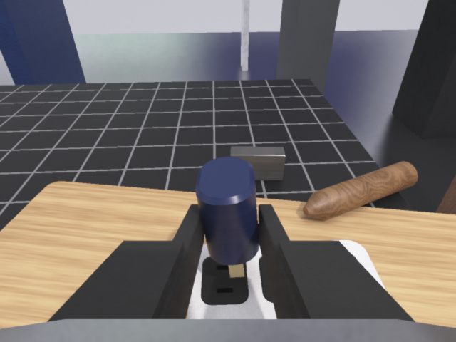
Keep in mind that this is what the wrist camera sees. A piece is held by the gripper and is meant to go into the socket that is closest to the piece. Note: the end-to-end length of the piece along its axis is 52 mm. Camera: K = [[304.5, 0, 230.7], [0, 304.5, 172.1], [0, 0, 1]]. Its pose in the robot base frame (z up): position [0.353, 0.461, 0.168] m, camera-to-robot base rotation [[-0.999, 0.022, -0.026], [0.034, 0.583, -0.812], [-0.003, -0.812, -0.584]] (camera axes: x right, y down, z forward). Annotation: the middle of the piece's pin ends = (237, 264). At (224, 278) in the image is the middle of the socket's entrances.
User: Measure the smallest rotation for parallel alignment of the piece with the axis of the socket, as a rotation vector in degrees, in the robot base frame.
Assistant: [0, -5, 0]
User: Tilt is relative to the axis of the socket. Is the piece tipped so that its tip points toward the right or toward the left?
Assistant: Its tip points toward the right.
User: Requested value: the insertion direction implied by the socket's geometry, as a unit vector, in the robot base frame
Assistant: [0.00, 0.00, -1.00]
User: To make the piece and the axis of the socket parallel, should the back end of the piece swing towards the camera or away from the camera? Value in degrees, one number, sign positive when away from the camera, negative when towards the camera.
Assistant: 0
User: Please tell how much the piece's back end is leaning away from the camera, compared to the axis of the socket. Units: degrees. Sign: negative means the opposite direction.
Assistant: 0
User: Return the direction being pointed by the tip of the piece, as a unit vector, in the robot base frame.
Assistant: [-0.10, 0.00, -1.00]
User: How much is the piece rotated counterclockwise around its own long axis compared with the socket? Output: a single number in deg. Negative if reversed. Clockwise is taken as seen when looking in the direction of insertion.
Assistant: -2
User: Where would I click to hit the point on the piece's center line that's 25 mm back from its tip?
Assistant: (231, 227)
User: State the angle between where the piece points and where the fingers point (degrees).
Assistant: 63
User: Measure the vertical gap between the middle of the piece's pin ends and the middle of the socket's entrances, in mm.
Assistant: 10.3
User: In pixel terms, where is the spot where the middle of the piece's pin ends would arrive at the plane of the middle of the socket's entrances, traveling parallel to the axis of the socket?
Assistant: (236, 278)
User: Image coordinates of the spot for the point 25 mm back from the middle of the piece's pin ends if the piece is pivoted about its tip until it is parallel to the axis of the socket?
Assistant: (237, 226)
